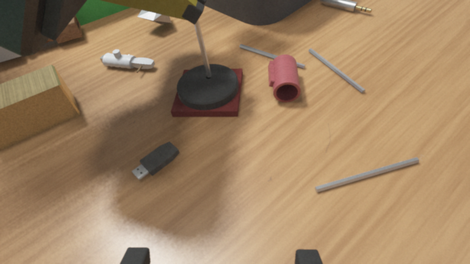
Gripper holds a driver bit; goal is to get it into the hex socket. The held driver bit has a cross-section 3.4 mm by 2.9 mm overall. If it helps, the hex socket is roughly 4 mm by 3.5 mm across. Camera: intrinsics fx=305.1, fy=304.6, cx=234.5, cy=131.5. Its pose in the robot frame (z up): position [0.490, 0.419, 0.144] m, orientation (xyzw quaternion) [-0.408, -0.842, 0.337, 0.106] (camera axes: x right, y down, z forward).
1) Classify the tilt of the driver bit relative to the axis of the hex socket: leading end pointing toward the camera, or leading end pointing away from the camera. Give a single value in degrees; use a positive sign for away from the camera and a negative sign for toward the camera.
-4

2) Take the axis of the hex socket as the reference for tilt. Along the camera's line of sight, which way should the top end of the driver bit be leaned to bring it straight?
Toward the camera

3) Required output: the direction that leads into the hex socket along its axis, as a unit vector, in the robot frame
[0.00, 0.00, -1.00]

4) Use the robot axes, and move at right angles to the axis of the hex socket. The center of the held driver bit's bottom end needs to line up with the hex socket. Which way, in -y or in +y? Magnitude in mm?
1.2 mm -y

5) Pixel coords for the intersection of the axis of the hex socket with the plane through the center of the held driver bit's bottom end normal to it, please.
(208,75)

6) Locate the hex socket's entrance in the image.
(208,77)

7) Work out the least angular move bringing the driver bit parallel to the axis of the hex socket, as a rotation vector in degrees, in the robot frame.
[-5, 1, 0]

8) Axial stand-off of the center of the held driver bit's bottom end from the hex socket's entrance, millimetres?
1.3 mm

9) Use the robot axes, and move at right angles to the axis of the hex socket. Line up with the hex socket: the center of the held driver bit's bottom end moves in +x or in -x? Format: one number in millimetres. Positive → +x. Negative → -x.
0.0

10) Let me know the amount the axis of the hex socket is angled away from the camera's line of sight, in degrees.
52

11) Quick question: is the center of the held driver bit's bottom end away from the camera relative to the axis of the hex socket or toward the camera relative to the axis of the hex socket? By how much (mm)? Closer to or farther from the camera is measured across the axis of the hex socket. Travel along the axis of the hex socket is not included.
1.0 mm toward

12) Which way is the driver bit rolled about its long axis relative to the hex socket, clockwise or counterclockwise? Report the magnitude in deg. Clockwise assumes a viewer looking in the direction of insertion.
Can't tell exactly from this view: somewhere between 18 degrees clockwise and 59 degrees counterclockwise. I'd look again from closer, or from another side.

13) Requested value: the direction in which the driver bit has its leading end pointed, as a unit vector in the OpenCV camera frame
[0.14, 0.70, 0.70]

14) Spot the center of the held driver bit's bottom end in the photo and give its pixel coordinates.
(209,76)

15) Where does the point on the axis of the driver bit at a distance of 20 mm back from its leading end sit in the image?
(203,50)

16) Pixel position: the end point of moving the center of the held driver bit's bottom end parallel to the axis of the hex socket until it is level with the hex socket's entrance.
(209,77)

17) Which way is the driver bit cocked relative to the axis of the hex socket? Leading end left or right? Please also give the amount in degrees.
2 degrees right

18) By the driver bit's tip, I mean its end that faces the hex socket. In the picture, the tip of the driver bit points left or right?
right

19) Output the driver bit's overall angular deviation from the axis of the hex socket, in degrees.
5
